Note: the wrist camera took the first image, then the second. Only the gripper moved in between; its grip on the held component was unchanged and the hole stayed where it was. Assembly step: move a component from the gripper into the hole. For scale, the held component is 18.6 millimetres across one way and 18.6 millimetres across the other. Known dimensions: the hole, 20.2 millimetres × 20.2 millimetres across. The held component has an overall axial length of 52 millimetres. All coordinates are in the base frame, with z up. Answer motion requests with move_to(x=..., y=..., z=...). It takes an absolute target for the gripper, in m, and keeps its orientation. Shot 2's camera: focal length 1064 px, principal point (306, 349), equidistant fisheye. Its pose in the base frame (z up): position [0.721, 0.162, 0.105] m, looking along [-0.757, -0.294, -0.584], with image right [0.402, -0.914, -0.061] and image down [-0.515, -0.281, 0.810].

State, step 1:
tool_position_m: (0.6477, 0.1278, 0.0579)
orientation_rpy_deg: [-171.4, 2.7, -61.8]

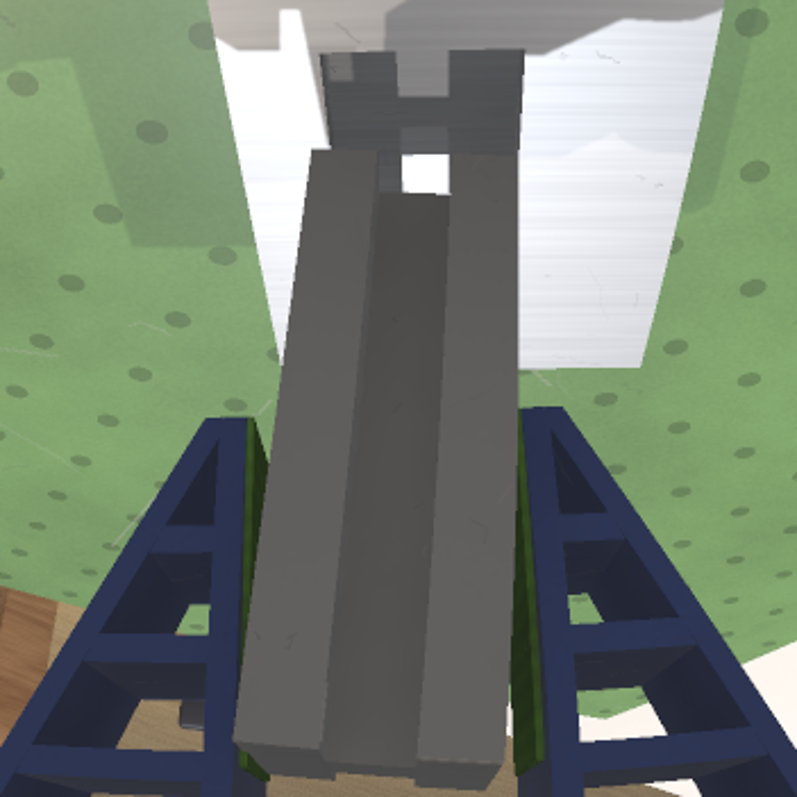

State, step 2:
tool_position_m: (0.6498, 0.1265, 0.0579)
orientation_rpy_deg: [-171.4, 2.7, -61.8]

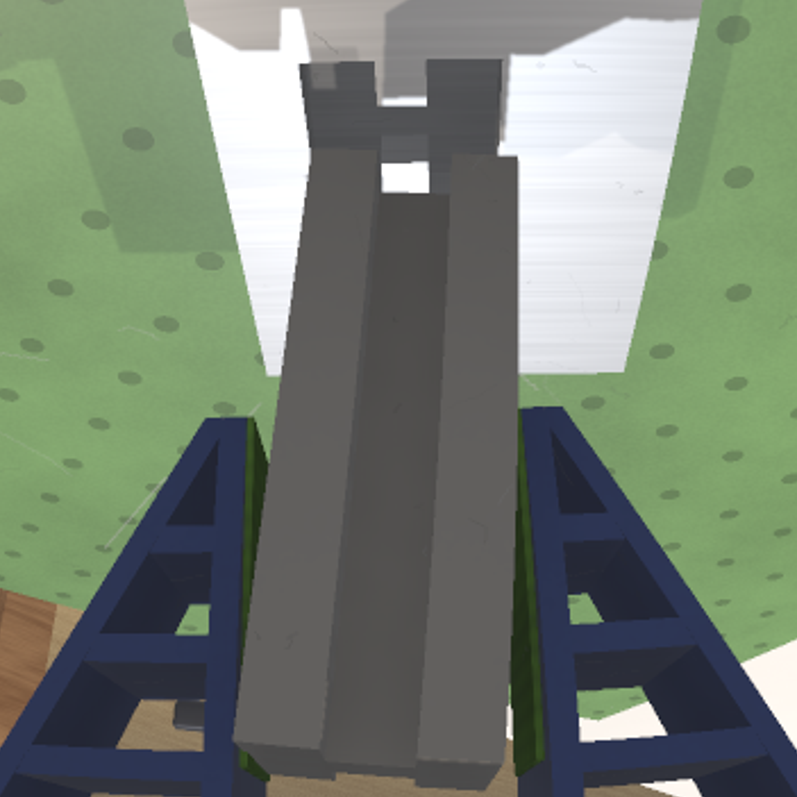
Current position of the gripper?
(0.6498, 0.1265, 0.0579)
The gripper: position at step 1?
(0.6477, 0.1278, 0.0579)
